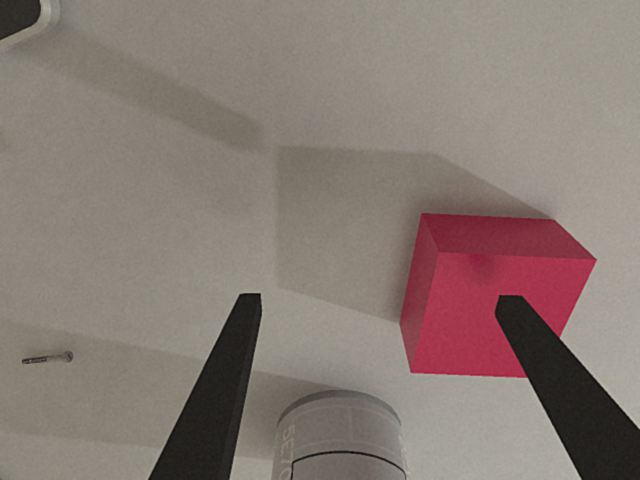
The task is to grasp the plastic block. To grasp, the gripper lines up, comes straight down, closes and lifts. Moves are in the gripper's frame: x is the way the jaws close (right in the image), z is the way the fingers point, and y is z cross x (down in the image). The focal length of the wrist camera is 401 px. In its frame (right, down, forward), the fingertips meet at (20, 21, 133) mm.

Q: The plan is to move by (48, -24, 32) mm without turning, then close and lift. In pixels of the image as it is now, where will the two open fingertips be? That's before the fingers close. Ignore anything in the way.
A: (397, 197) and (609, 197)

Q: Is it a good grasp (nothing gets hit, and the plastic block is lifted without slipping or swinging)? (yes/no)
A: no
